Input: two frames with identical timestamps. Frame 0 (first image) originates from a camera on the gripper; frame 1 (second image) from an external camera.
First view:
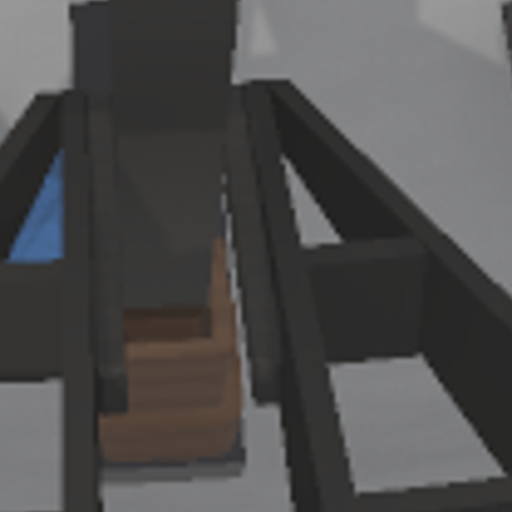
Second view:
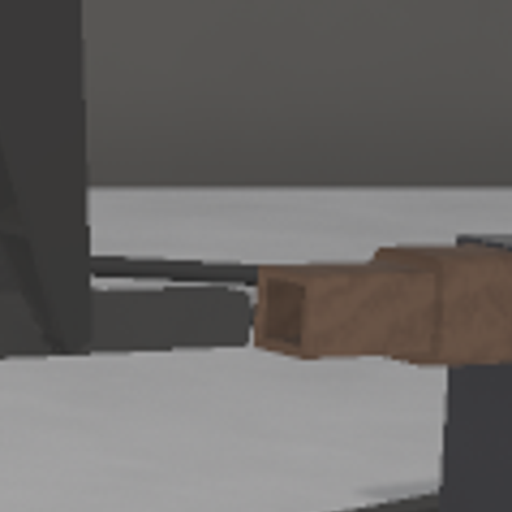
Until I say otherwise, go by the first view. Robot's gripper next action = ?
It's lined up and straight, so guide it straight in.
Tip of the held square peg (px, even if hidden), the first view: (163, 269)
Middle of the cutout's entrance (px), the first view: (164, 297)
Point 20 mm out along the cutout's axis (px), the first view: (166, 229)
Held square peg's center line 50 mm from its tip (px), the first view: (168, 27)
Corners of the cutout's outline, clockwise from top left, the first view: (118, 258), (206, 254), (212, 336), (122, 341)
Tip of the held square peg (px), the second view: (235, 315)
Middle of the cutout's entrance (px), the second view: (282, 312)
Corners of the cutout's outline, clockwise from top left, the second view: (265, 278), (303, 287), (299, 346), (261, 336)
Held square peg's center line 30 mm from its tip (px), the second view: (58, 323)
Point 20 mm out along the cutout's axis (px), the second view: (168, 317)
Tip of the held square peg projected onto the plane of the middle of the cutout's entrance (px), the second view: (283, 313)
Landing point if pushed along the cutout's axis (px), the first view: (162, 296)
